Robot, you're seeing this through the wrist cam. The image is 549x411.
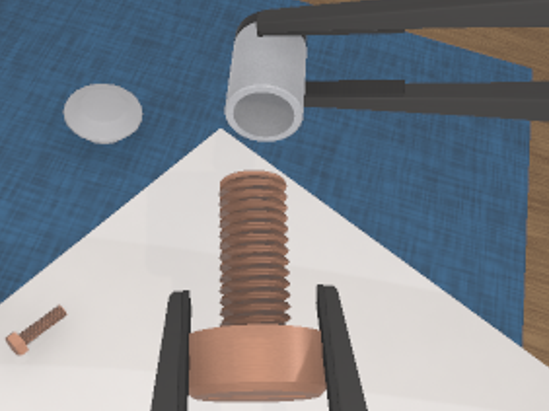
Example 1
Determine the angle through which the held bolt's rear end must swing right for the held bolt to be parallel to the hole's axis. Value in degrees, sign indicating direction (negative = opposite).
-6.3
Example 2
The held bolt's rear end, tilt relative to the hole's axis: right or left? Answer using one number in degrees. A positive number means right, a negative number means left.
+6.3
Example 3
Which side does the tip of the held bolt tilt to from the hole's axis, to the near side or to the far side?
Near side
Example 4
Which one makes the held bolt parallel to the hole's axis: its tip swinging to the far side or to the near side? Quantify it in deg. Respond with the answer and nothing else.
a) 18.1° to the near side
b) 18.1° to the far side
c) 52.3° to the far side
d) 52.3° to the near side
b
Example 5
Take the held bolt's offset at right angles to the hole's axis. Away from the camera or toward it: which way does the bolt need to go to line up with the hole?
away
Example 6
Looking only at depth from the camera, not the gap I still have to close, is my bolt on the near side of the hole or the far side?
It's on the near side.
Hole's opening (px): [263, 115]
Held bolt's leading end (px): [252, 182]
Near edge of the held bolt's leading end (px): [255, 170]
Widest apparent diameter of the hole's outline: 61 px
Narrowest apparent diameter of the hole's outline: 44 px
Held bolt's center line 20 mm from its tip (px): [254, 265]
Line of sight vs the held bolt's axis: 68.2°
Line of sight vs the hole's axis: 44.7°
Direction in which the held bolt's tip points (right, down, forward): [-0.02, -0.96, 0.29]
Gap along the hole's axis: 31.7 mm
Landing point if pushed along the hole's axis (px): [262, 87]
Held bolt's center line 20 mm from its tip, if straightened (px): [245, 253]
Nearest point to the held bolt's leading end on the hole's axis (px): [254, 208]
